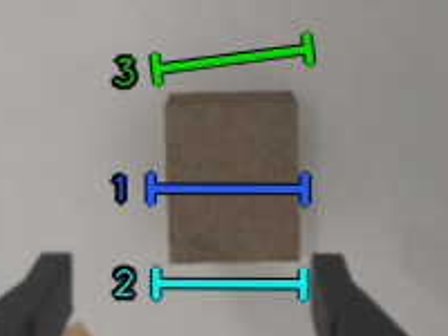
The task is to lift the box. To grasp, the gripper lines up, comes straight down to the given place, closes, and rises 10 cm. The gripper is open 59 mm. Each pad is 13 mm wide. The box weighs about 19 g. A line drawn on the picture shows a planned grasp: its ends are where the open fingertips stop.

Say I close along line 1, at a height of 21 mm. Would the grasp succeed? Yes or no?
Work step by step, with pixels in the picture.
Open fingertips: [150, 188] and [305, 189]
Way in: clear.
The fingers overlap it by 4 mm from their tips.
Width at the pads: 49 mm
Once gripped, the pads press on it head-on.
Weight: about 19 g
Center of mass: [232, 174], 3 mm horizontally from the middle of where it's gripped
The pads can hold that.
Answer: Yes
